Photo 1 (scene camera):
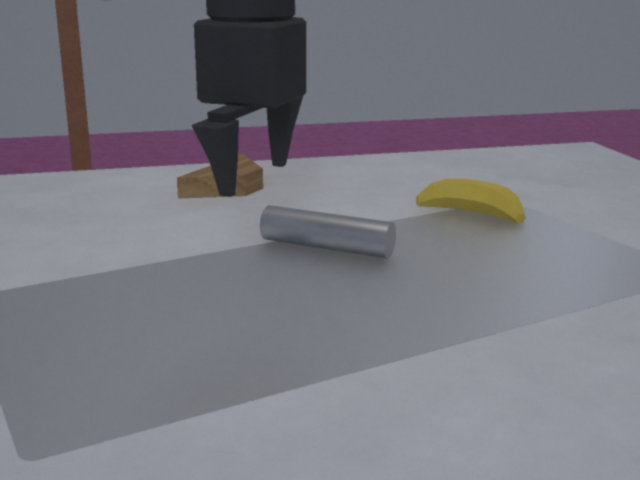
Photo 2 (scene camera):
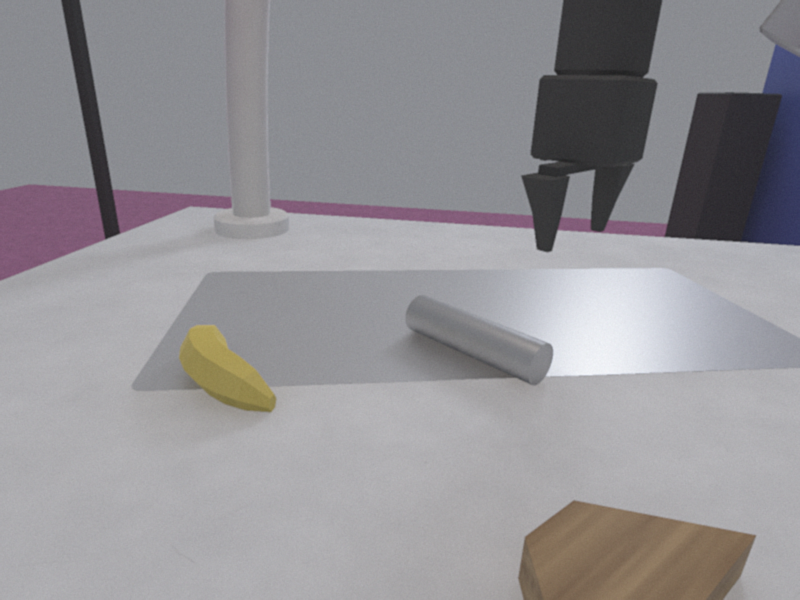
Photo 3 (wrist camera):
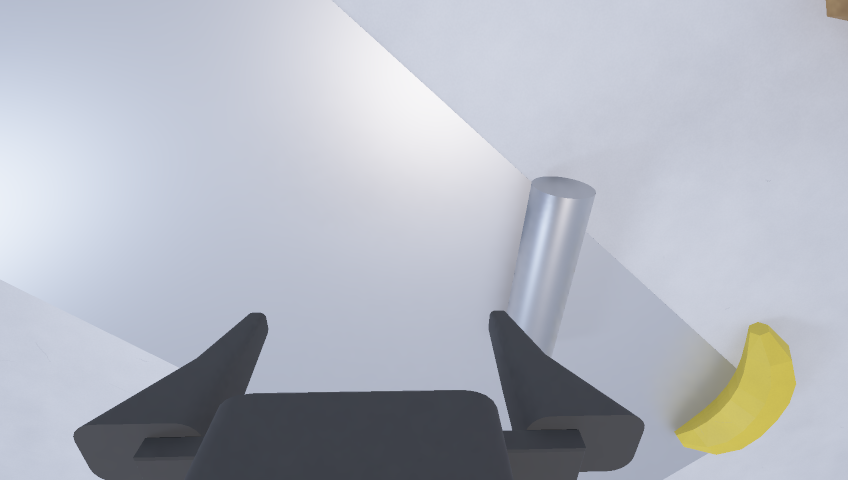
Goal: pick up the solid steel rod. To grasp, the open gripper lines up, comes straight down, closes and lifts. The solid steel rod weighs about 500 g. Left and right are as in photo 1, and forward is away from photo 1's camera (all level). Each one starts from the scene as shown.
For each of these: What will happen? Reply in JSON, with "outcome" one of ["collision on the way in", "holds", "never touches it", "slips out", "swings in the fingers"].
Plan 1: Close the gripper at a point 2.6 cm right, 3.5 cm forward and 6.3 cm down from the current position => {"outcome": "collision on the way in"}
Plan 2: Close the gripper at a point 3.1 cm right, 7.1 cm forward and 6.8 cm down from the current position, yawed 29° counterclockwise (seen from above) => {"outcome": "swings in the fingers"}
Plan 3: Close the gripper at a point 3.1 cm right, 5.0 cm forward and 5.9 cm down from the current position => {"outcome": "holds"}
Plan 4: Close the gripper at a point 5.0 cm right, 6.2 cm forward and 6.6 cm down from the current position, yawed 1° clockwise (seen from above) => {"outcome": "holds"}
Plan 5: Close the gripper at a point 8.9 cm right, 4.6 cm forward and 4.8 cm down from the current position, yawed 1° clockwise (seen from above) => {"outcome": "slips out"}
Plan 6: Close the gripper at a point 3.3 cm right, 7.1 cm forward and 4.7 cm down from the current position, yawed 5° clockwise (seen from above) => {"outcome": "slips out"}
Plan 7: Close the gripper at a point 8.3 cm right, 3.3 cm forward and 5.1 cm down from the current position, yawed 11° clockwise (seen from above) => {"outcome": "slips out"}
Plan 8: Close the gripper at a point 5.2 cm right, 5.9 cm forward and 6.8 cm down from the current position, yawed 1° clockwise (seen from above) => {"outcome": "holds"}
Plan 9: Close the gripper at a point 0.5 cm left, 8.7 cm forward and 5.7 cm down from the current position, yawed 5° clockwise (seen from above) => {"outcome": "never touches it"}
